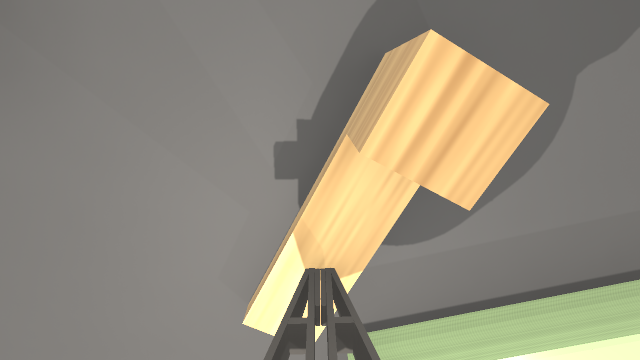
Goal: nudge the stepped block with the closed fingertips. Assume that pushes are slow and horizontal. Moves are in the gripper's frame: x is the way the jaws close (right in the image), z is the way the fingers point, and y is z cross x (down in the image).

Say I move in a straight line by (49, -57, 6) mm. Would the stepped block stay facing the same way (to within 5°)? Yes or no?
No

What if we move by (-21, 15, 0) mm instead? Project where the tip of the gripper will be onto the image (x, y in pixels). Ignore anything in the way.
(275, 304)

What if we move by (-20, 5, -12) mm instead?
(270, 311)

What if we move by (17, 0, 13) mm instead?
(355, 257)
